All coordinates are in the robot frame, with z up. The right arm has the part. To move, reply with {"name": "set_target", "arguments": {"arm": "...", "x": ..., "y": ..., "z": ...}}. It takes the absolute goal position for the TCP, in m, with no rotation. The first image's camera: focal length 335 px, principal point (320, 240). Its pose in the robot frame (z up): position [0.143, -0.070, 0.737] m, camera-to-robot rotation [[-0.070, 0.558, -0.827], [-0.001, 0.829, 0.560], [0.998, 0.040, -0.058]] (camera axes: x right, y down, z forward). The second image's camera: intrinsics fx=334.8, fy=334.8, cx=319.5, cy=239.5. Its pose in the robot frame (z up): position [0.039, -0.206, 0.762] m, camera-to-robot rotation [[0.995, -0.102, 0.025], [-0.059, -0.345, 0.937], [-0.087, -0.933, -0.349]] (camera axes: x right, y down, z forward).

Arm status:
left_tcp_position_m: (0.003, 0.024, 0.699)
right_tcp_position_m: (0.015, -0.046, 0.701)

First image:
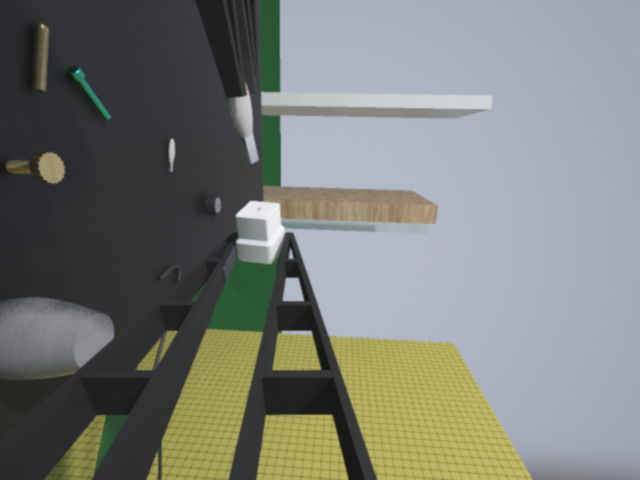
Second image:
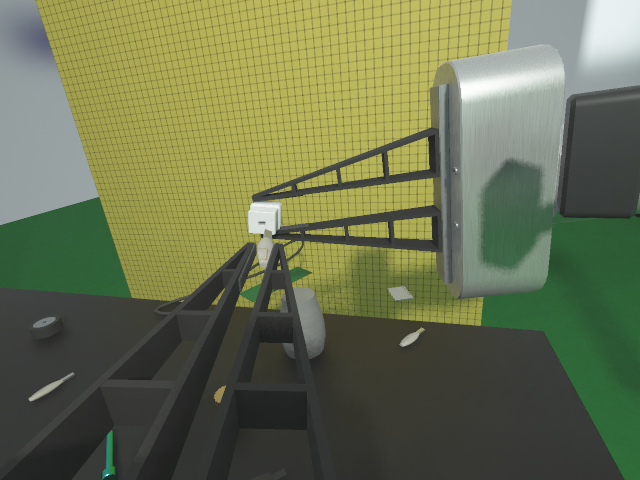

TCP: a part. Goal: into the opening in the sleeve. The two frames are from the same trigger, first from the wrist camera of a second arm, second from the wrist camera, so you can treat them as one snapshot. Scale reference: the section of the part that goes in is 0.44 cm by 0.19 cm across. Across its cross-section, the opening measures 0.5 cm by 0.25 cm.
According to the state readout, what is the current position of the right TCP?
(0.015, -0.046, 0.701)
